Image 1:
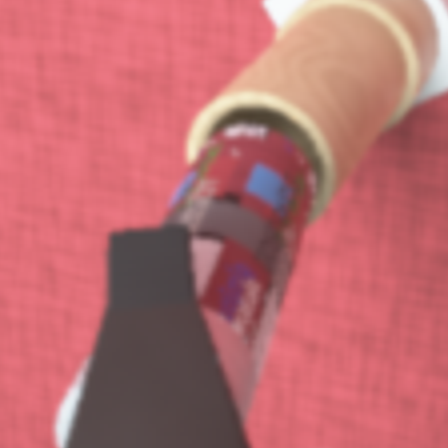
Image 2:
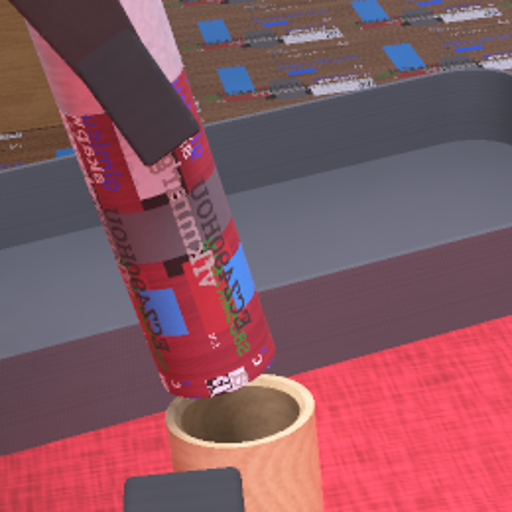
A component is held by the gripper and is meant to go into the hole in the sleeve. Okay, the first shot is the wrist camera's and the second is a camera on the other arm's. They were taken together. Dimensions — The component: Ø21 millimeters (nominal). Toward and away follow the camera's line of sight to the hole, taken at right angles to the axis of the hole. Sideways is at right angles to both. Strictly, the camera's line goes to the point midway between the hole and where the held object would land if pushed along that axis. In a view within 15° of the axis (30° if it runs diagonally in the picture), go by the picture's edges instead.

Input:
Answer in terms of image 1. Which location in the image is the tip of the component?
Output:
(253, 183)
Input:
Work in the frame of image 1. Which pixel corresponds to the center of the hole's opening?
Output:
(259, 166)
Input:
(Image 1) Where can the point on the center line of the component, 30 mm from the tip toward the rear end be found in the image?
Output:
(215, 274)
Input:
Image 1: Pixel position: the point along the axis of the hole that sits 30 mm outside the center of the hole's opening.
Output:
(190, 247)
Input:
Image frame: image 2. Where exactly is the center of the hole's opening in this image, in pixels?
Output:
(239, 409)
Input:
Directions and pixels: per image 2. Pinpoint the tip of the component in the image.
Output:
(219, 366)
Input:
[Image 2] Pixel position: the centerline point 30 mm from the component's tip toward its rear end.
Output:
(166, 217)
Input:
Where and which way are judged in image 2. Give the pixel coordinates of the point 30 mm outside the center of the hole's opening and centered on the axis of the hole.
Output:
(221, 258)
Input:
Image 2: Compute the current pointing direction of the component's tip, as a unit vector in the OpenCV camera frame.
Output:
[0.26, 0.77, 0.58]
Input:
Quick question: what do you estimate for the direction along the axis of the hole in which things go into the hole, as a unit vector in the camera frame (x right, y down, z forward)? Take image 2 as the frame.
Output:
[0.08, 0.83, 0.55]
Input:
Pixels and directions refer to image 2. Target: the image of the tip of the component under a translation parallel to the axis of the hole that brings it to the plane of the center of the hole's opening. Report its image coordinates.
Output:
(225, 418)
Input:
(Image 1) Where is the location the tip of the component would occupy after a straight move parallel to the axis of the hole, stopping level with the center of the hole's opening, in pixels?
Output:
(275, 156)
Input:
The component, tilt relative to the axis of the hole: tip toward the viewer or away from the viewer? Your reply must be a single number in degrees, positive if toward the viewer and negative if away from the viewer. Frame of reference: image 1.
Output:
-7
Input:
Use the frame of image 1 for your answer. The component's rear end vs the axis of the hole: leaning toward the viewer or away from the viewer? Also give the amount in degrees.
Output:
Toward, 7 degrees
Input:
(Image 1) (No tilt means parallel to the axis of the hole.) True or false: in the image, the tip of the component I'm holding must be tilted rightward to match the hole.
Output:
True
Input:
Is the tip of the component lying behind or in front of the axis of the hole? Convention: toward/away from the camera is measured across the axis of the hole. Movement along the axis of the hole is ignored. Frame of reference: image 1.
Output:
In front
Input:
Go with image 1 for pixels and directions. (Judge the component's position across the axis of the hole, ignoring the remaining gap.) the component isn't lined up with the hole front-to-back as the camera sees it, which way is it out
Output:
forward, toward the camera
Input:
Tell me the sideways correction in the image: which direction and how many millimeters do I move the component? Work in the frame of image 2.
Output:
Right, 3 mm
